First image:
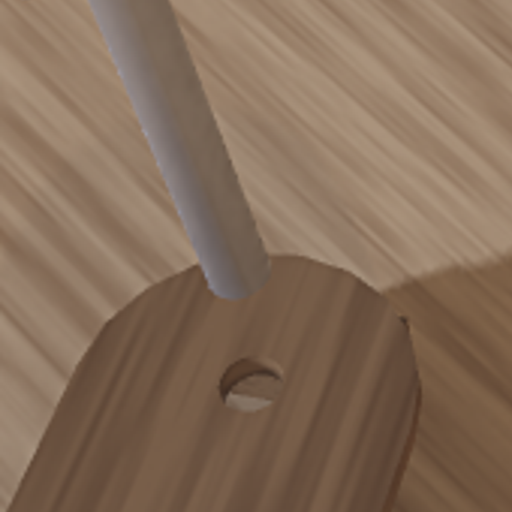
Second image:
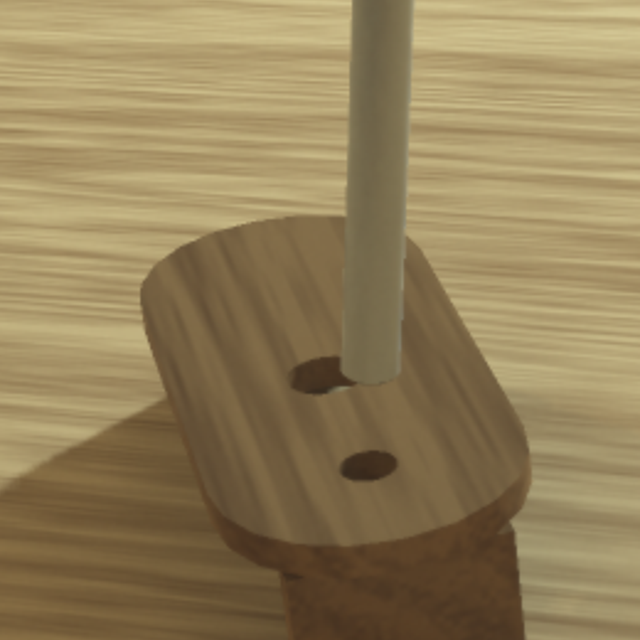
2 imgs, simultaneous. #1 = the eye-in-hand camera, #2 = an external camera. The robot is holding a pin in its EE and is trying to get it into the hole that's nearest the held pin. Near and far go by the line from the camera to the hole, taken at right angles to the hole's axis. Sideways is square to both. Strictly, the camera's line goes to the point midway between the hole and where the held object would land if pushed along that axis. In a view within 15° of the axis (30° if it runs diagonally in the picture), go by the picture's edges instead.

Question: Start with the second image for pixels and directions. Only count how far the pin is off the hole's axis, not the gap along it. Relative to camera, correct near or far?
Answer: Far

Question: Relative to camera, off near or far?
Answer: Near

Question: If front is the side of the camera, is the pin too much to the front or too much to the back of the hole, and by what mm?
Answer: Too much to the front, 2.8 mm.

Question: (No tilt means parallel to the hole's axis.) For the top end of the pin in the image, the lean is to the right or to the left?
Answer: right

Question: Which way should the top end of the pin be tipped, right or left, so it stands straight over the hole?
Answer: It should be tipped left.

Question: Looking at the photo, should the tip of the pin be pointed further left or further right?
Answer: It should be pointed further right.

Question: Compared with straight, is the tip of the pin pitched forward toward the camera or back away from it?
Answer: The tip is pitched back away from the camera.

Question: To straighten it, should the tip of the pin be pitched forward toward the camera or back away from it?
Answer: The tip should be pitched forward toward the camera.

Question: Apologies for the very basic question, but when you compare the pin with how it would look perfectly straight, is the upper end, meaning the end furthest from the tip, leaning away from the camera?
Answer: No

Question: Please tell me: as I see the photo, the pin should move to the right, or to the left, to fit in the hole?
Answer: To the left
